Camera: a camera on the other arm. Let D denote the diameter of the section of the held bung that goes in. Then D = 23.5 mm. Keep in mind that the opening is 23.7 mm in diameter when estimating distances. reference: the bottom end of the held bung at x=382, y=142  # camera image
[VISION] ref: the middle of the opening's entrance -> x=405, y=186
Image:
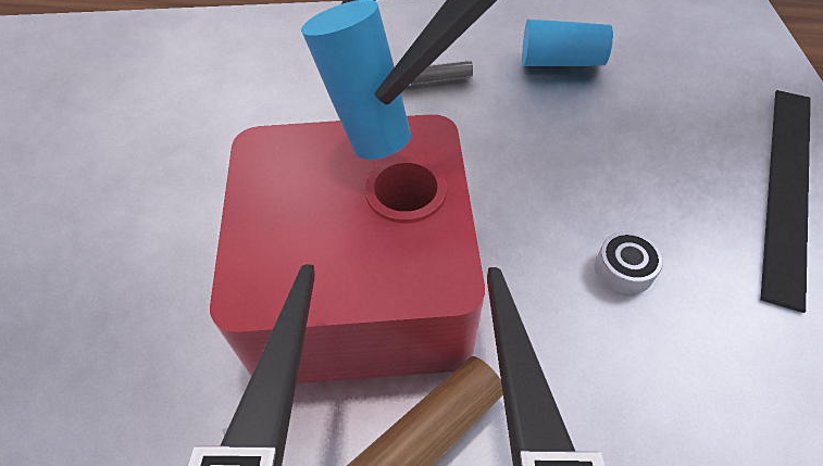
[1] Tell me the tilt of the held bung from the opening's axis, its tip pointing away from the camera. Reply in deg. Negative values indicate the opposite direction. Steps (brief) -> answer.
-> If it were straight, the held bung would be seen about 45° from end-on
It's seen about 62° from end-on
Its upper end leans 62 - 45 = 17° further from the camera, so its tip points nearer to the camera
=> -17
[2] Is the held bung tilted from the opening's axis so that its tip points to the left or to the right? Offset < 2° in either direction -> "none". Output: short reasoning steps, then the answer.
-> Tip at x=382, y=142
30 mm back along its center line: x=355, y=63
If it were straight, that would be at x=376, y=73
The difference has a component of 21.8 px to the left
At about 3.14 px/mm, that's 21.8 / 3.14 = 6.9 mm
Its upper end leans asin(6.9 / 30) = 13° that way, so its tip points to the right
=> right
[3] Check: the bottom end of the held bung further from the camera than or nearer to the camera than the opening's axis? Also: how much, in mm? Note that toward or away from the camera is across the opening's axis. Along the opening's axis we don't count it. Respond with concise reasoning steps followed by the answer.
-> Tip at x=382, y=142, opening at x=405, y=186
Gap along the axis ≈ 15.0 mm
Pushed straight in, it lands at x=384, y=170
Its miss has a component of 16.8 px further from the camera
Scale that way ≈ 2.01 px/mm
Offset = 16.8 / 2.01 = 8.4 mm
=> 8.4 mm further
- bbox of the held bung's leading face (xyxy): [354, 126, 410, 159]
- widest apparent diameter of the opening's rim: 63 px
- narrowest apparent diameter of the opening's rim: 48 px
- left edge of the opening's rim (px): x=374, y=188
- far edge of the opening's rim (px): x=404, y=162
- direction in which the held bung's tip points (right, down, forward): [0.27, 0.72, 0.64]
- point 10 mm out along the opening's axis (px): x=405, y=168
